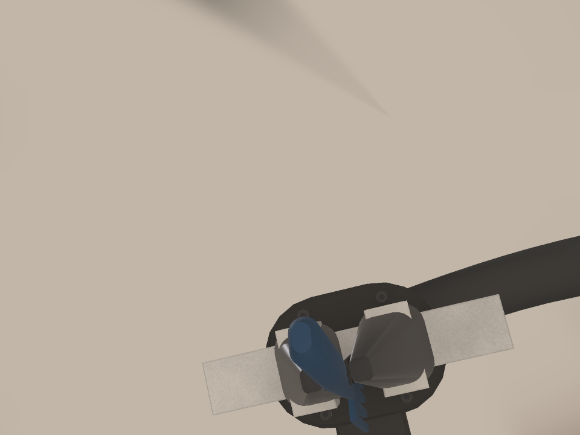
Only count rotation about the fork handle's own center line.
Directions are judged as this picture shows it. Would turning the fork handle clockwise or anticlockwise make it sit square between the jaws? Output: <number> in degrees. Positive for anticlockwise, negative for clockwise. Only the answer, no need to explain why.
+6.1
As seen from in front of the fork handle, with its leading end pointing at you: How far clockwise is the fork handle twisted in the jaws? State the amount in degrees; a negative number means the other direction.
+6.1
